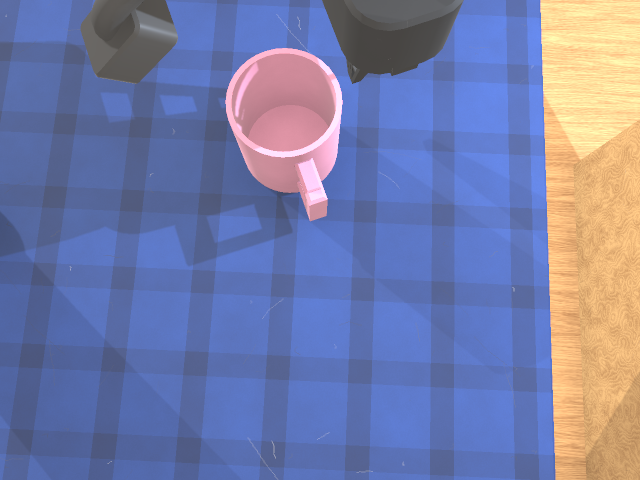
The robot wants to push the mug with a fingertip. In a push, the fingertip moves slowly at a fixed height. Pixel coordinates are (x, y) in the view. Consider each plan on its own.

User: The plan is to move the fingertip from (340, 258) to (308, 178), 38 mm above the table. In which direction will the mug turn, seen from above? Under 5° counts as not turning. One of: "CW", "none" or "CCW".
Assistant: none

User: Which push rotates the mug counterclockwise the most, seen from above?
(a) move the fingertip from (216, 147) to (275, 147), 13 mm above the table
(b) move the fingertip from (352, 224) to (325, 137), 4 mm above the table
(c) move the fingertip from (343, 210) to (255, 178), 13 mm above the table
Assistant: (b)

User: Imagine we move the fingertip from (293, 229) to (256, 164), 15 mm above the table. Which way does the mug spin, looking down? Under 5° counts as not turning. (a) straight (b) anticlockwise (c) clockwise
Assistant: c

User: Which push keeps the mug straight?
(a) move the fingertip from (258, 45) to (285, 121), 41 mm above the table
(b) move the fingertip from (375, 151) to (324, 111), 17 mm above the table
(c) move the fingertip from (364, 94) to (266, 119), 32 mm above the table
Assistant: (a)
